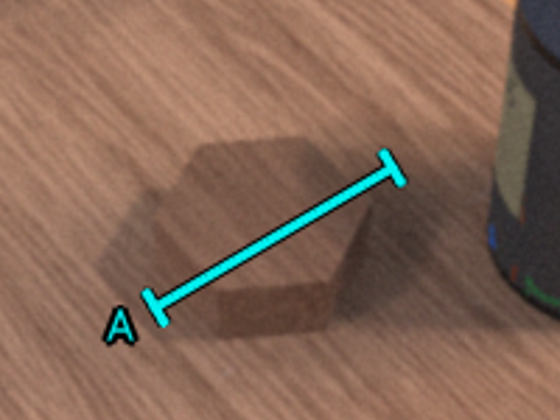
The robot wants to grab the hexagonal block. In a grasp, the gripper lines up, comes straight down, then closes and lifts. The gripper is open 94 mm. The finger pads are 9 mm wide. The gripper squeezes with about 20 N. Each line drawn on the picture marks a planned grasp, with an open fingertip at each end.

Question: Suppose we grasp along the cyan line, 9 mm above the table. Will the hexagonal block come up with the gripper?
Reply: Yes
